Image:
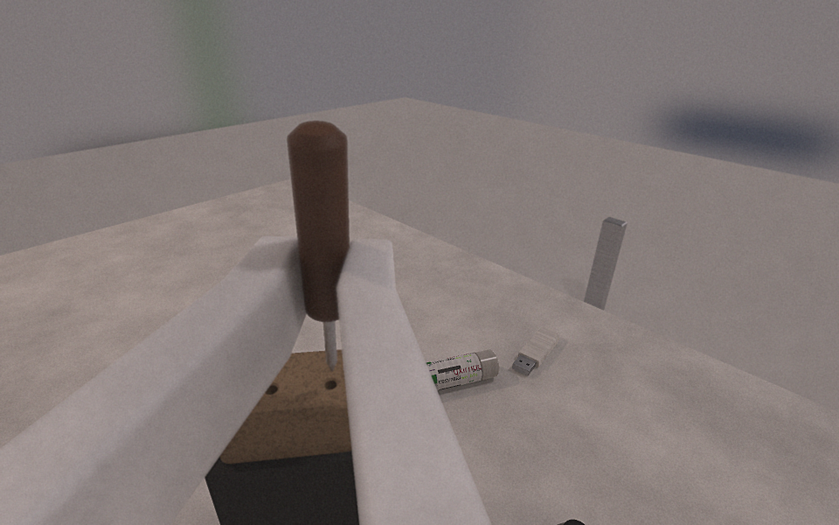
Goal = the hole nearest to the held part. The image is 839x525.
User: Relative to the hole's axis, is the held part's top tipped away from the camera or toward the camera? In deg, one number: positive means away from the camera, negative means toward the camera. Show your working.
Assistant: Tip at (332, 371)
50 mm back along its center line: (322, 225)
If it were straight, that would be at (316, 210)
The difference has a component of 13.1 px toward the camera
At about 1.78 px/mm, that's 13.1 / 1.78 = 7.4 mm
Its top leans asin(7.4 / 50) = 9° that way, so its tip points away from the camera
=> -9
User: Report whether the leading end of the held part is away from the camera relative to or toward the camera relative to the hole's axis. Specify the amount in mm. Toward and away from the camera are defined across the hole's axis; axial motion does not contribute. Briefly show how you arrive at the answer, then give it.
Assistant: Tip at (332, 371), hole at (330, 383)
Gap along the axis ≈ 8.1 mm
Pushed straight in, it lands at (334, 391)
Its miss has a component of 8.7 px toward the camera
Scale that way ≈ 2.39 px/mm
Offset = 8.7 / 2.39 = 3.6 mm
=> toward, 3.6 mm
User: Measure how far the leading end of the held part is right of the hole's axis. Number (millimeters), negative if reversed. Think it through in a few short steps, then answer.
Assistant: Tip at (332, 371), hole at (330, 383)
Gap along the axis ≈ 8.1 mm
Pushed straight in, it lands at (334, 391)
Its miss has a component of 2.9 px right
Scale that way ≈ 3.41 px/mm
Offset = 2.9 / 3.41 = 0.9 mm
=> 0.9
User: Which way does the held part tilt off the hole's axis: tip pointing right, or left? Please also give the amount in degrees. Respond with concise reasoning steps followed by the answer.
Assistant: Tip at (332, 371)
50 mm back along its center line: (322, 225)
If it were straight, that would be at (316, 210)
The difference has a component of 4.9 px right
At about 4.47 px/mm, that's 4.9 / 4.47 = 1.1 mm
Its top leans asin(1.1 / 50) = 1° that way, so its tip points left
=> left, 1 deg
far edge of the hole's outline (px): (330, 379)
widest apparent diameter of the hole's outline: 13 px
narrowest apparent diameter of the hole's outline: 9 px
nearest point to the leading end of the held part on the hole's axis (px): (328, 363)
